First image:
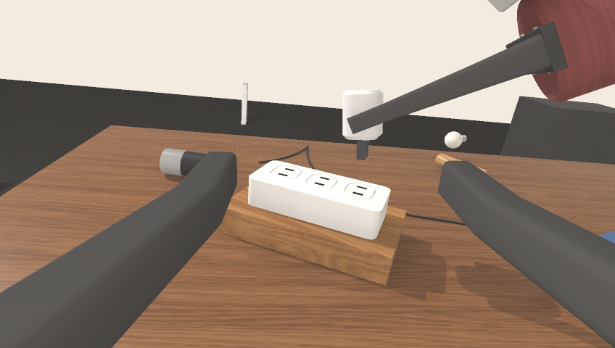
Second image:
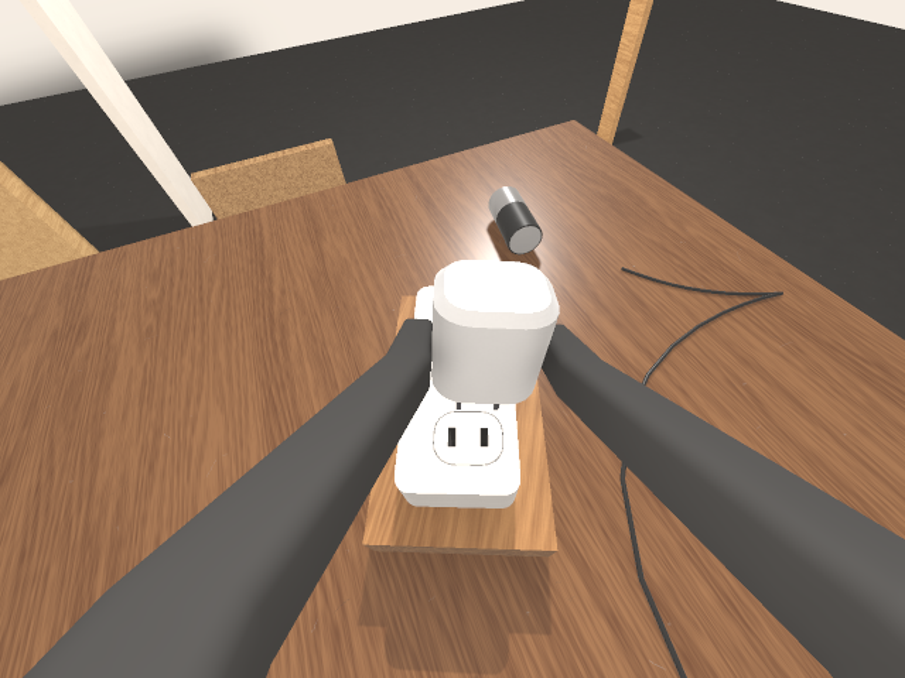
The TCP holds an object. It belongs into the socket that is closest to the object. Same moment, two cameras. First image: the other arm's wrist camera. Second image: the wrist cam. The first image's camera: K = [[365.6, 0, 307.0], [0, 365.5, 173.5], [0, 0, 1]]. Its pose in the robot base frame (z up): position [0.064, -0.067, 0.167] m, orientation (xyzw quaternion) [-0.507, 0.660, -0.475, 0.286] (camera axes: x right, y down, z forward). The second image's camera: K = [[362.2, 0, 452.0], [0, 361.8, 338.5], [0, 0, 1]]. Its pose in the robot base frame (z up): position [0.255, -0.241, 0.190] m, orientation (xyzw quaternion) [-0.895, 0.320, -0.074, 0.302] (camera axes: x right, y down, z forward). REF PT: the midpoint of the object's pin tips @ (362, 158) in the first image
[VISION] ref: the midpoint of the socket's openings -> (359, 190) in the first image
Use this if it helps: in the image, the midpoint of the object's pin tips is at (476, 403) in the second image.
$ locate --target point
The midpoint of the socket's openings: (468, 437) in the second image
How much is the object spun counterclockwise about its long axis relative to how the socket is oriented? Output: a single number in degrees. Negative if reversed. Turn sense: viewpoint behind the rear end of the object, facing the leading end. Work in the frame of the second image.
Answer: +2
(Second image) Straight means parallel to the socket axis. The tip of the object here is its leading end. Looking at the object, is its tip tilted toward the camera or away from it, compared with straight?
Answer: toward
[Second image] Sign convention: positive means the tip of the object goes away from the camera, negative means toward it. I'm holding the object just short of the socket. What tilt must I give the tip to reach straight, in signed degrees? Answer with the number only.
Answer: 10
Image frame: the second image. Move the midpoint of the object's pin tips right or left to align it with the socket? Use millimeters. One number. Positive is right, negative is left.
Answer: -4
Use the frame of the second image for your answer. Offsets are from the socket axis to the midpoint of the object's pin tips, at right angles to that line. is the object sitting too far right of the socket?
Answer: yes
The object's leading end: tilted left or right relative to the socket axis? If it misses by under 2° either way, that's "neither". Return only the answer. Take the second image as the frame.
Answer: left
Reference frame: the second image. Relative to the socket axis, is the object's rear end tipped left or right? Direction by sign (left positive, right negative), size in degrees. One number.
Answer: -7
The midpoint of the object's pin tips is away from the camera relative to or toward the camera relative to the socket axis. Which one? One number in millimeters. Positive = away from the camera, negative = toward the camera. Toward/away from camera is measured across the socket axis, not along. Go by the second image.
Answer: +3
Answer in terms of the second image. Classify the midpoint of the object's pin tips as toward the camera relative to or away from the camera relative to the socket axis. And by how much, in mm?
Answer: 3 mm away
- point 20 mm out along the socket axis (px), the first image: (364, 166)
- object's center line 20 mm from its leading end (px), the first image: (362, 131)
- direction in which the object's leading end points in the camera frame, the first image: [0.02, 0.97, 0.23]
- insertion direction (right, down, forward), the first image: [-0.10, 0.92, 0.39]
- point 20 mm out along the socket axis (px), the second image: (466, 416)
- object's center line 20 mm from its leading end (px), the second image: (483, 364)
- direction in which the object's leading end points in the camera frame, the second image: [-0.05, 0.72, 0.69]
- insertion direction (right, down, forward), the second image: [0.06, 0.59, 0.81]
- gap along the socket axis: 25 mm
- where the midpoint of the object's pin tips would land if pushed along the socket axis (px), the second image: (477, 430)
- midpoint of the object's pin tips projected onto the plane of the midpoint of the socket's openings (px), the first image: (357, 187)
